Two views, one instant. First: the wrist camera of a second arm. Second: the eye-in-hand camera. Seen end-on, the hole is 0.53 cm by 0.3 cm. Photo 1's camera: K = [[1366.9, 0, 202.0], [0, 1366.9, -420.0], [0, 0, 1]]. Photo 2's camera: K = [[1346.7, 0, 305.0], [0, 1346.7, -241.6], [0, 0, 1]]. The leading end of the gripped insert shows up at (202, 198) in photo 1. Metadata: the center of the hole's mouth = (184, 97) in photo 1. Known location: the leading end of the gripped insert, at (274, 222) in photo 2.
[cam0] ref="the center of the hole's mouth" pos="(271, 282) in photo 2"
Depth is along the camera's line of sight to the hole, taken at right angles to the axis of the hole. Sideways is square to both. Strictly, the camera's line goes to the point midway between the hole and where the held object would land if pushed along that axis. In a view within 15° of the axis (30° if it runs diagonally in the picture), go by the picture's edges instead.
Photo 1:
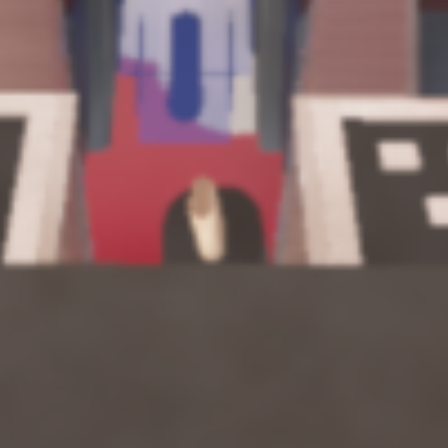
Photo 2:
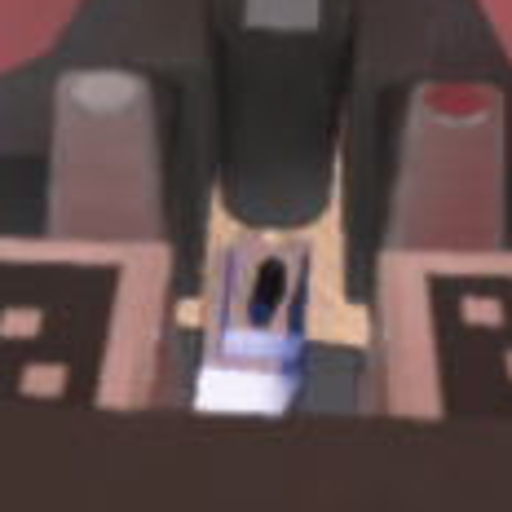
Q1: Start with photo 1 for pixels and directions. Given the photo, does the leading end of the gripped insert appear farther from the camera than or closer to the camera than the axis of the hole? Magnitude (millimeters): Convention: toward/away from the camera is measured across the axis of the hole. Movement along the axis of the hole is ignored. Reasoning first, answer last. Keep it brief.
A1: Photo 1: tip at (202, 198), hole at (184, 97)
Photo 2: tip at (274, 222), hole at (271, 282)
Let g be the gap along the axis, d the offset away from photo 1's camera, and s the offset to the right in photo 1
s ≈ 2.0 mm
In photo 1 it looks 9.8 mm out along the axis: 0.63 g - 0.78 d + 0.01 s = 9.8
In photo 2 it looks 5.3 mm out along the axis: 0.3 g + 0.89 d - 0.34 s = 5.3
Solving: g = 16.8 mm, d = 1.0 mm
=> Farther, 1.0 mm

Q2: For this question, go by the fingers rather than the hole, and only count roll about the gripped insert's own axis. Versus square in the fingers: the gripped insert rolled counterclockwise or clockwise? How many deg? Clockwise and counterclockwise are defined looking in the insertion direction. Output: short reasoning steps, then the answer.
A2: Across its tip, its midline runs from (191, 198) to (213, 197)
Square in the fingers, that would run from (191, 198) to (213, 197)
So it's rolled about 0°
=> 0°

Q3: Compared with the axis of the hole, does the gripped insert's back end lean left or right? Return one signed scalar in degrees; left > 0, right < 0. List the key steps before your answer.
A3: Tip at (202, 198)
10 mm back along its center line: (212, 241)
If it were straight, that would be at (200, 256)
The difference has a component of 11.6 px right
At about 9.16 px/mm, that's 11.6 / 9.16 = 1.3 mm
Its back end leans asin(1.3 / 10) = 7° that way, so its tip points left
=> -7

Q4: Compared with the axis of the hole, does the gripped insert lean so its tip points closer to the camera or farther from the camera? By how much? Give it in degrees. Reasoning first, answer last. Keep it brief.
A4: Tip at (202, 198)
10 mm back along its center line: (212, 241)
If it were straight, that would be at (200, 256)
The difference has a component of 14.2 px farther from the camera
At about 8.49 px/mm, that's 14.2 / 8.49 = 1.7 mm
Its back end leans asin(1.7 / 10) = 10° that way, so its tip points closer to the camera
=> Closer, 10°
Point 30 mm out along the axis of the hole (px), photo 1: (182, 281)
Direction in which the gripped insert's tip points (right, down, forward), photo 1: [-0.11, -0.76, -0.64]
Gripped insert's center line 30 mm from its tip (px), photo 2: (280, 51)
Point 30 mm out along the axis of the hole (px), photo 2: (312, 190)
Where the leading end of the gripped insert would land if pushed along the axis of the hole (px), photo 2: (254, 271)
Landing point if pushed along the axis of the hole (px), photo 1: (204, 89)
